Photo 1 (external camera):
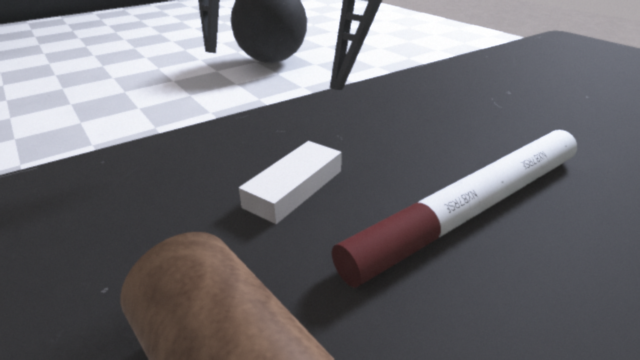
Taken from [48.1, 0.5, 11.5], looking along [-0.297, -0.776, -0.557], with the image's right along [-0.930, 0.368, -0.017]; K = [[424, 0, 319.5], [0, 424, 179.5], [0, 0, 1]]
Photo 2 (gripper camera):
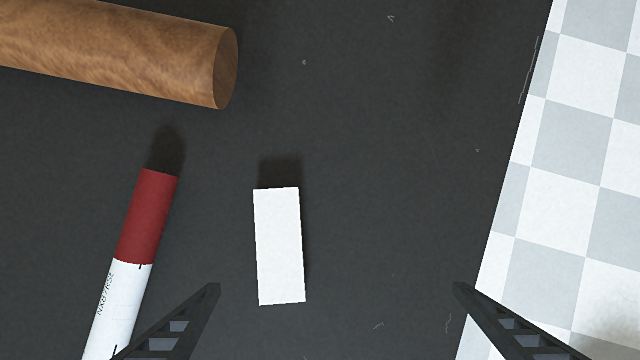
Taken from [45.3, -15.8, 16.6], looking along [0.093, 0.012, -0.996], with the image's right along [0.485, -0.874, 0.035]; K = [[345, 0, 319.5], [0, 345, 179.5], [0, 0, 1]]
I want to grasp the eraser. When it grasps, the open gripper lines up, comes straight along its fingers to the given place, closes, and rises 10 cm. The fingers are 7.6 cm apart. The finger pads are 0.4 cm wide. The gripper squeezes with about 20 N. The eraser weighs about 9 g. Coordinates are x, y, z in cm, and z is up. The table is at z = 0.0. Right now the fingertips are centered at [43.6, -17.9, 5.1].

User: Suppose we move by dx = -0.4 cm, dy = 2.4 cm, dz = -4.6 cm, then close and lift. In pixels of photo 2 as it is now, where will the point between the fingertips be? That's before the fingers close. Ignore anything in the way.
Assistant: [278, 247]

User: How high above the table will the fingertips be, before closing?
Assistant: 0.5 cm

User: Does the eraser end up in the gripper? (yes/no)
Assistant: yes
